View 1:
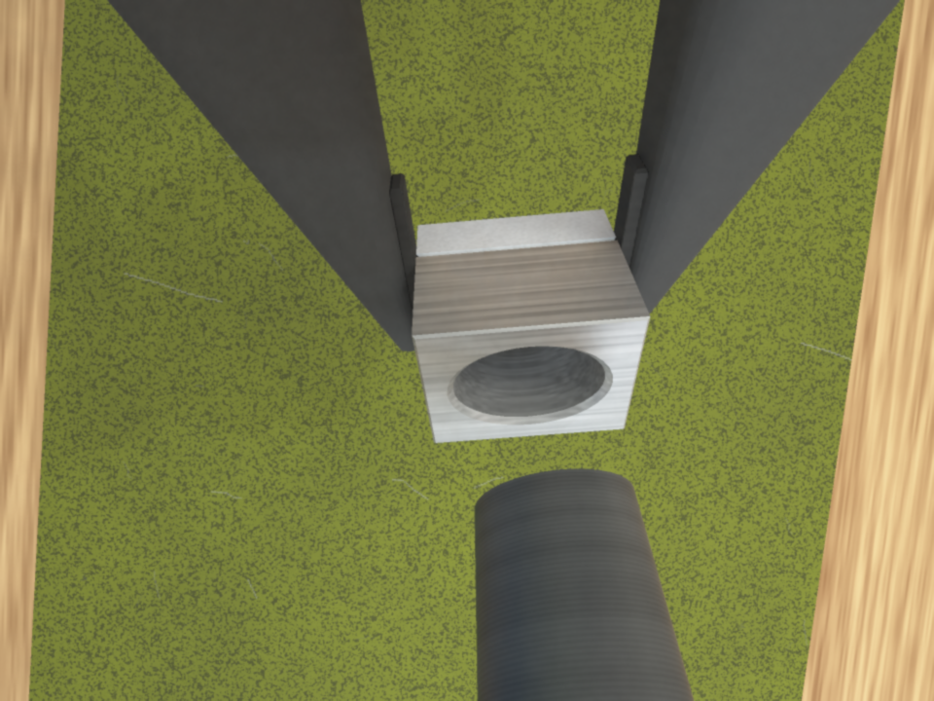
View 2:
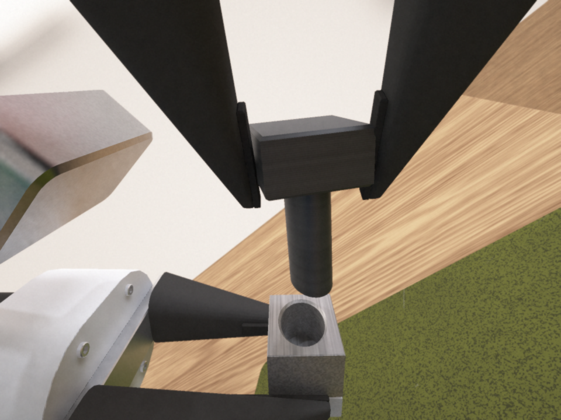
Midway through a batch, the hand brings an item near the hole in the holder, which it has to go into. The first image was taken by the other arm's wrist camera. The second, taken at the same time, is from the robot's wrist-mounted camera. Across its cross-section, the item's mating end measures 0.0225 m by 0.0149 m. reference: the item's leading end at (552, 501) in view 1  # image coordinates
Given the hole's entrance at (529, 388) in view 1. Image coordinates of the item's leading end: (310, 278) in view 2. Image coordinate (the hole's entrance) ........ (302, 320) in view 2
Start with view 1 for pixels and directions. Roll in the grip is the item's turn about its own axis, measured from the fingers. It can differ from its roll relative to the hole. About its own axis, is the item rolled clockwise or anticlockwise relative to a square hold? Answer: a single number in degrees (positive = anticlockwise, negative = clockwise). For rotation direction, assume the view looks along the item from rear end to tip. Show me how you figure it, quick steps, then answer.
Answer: Across its tip, its midline runs from (476, 513) to (633, 489)
Square in the fingers, that would run from (474, 505) to (632, 498)
So it's rolled about 12° anticlockwise
So: +12
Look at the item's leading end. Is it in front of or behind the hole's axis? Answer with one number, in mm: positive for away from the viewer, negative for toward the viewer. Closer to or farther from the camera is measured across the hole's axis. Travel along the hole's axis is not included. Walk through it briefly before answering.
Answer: View 1: tip at (552, 501), hole at (529, 388)
View 2: tip at (310, 278), hole at (302, 320)
Let g be the gap along the axis, d the offset away from view 1's camera, and s the offset to the right in view 1
s ≈ 0.6 mm
In view 1 it looks 16.1 mm out along the axis: 0.76 g + 0.64 d = 16.1
In view 2 it looks 3.0 mm across the axis (right is positive): 0.98 d - 0.19 s = 3.0
Solving: g = 18.5 mm, d = 3.2 mm
So: +3.2
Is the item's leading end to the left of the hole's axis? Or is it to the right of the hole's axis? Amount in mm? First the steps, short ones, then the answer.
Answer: Tip at (552, 501), hole at (529, 388)
Gap along the axis ≈ 18.4 mm
Pushed straight in, it lands at (535, 400)
Its miss has a component of 4.0 px to the right
Scale that way ≈ 6.15 px/mm
Offset = 4.0 / 6.15 = 0.7 mm
So: 0.7 mm right
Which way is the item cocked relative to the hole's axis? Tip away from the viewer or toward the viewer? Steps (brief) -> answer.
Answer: If it were straight, the item would be seen about 62° from end-on
It's seen about 58° from end-on
Its rear end leans 62 - 58 = 4° toward the viewer, so its tip points away from the viewer
So: away
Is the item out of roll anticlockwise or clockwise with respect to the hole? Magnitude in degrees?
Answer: 12 degrees anticlockwise
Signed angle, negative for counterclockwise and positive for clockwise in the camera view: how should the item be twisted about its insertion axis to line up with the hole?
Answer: 12°
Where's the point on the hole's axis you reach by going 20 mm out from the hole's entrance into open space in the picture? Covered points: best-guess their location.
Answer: (547, 501)
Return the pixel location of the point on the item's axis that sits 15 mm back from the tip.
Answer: (568, 613)
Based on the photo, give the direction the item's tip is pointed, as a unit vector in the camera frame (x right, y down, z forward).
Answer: [0.00, -0.67, 0.75]
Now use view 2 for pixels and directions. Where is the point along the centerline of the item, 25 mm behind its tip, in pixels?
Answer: (307, 217)
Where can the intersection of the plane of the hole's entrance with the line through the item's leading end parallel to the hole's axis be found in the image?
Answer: (310, 318)
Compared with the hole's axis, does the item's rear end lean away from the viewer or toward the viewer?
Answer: toward
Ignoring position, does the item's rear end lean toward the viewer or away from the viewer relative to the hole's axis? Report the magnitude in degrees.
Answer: 2 degrees toward
